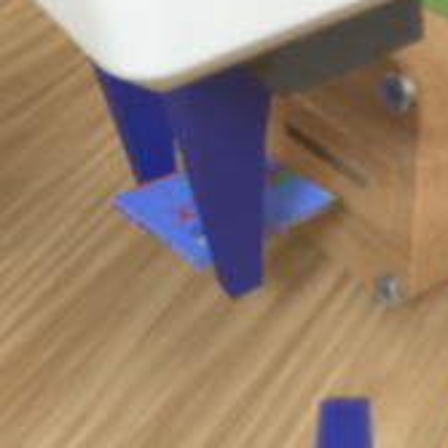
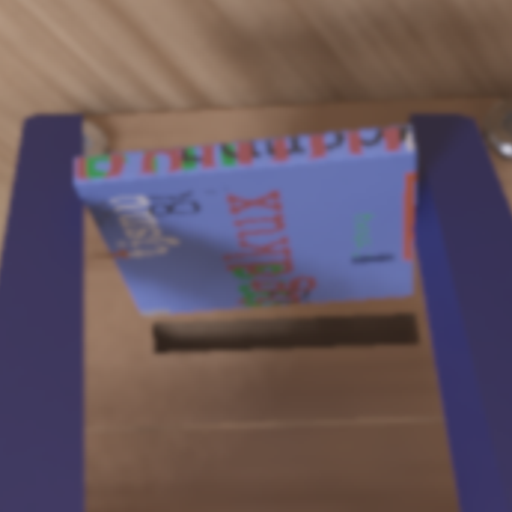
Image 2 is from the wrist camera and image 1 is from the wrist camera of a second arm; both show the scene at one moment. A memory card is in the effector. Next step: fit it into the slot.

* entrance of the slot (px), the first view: [323, 154]
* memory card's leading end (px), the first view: [290, 174]
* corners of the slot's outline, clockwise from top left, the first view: [284, 120], [365, 178], [365, 191], [285, 133]
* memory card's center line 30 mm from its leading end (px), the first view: [162, 228]
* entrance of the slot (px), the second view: [284, 333]
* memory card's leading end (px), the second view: [274, 294]
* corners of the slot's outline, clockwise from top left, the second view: [151, 322], [415, 312], [421, 344], [153, 354]
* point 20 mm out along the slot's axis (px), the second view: [292, 237]
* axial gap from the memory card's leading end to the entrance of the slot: 8.8 mm
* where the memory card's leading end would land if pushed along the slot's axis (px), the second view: [271, 333]
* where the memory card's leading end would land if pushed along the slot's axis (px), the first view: [327, 157]
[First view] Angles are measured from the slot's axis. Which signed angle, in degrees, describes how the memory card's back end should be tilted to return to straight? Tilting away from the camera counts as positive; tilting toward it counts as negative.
+8.9°
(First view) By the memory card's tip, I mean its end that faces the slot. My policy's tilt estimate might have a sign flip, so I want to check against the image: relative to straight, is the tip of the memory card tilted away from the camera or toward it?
The tip is tilted away from the camera.
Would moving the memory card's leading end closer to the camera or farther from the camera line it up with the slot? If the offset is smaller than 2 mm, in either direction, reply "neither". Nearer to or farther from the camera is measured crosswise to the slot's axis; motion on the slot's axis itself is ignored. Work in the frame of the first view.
neither
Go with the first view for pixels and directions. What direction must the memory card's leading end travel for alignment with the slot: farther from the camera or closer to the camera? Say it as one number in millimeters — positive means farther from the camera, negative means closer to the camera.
0.9
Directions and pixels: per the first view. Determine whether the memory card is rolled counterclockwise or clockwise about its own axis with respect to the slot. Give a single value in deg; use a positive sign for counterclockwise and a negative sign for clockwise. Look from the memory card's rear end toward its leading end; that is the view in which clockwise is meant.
0.0
